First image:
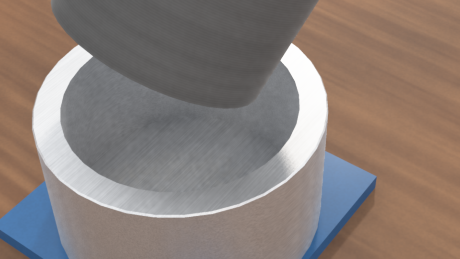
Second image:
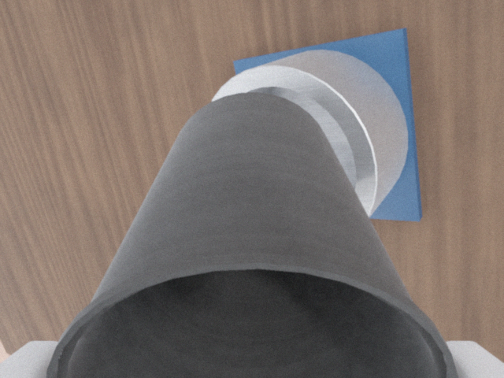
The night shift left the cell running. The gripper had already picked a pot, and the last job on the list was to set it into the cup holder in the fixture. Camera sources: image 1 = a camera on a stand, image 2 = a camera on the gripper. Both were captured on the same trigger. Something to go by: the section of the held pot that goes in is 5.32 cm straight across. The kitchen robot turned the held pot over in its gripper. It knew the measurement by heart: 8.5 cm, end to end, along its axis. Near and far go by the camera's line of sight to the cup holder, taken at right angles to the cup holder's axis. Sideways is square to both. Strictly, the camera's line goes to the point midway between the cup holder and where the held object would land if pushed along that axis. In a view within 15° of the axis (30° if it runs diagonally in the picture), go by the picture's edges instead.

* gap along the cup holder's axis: 16.2 mm
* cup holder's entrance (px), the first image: (180, 101)
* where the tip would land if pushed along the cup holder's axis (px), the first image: (163, 93)
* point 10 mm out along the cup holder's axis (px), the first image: (177, 71)

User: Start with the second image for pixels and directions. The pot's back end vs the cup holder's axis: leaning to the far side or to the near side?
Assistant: near side
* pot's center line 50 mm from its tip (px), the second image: (252, 271)
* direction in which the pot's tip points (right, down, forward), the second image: [0.00, -0.52, 0.86]
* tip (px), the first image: (158, 42)

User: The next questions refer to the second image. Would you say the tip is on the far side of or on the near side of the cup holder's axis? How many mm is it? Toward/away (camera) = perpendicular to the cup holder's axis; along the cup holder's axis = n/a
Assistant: near side, 2.4 mm

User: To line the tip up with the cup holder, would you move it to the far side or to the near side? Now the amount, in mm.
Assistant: far side, 2.4 mm
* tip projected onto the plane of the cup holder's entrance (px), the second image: (276, 153)
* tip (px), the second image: (252, 169)
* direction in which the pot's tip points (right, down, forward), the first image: [-0.44, 0.80, 0.40]
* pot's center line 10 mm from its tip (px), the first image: (176, 6)
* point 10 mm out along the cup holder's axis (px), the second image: (264, 177)
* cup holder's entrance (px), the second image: (278, 167)

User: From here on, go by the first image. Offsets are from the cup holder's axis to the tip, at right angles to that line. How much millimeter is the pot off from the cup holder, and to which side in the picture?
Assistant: 3.8 mm to the left
